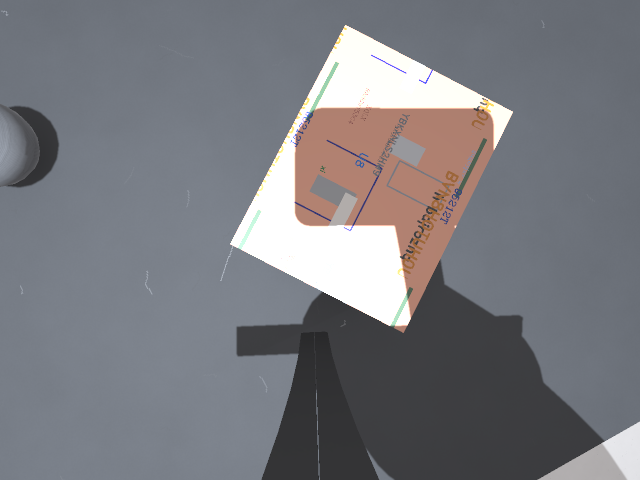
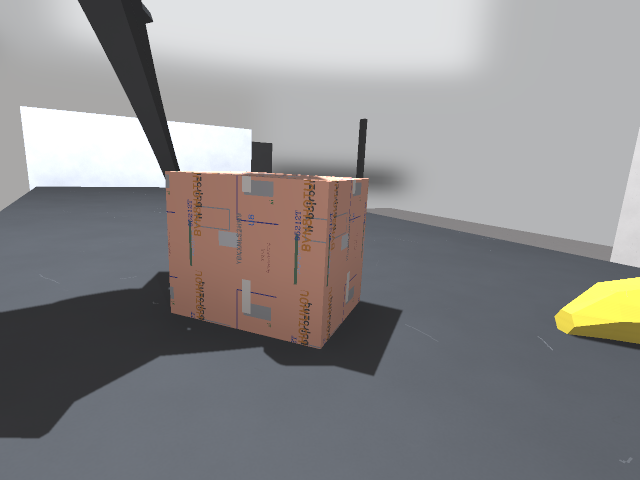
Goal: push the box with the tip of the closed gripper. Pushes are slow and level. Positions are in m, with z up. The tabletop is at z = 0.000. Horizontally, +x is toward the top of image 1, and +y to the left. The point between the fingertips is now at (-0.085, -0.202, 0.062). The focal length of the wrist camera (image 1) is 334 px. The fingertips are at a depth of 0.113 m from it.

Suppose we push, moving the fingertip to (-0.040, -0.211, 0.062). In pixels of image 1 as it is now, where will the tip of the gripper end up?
(339, 207)

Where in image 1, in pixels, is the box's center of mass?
(358, 195)

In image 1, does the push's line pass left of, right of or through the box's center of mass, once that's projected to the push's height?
Left of it

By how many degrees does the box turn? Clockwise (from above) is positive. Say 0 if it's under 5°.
6
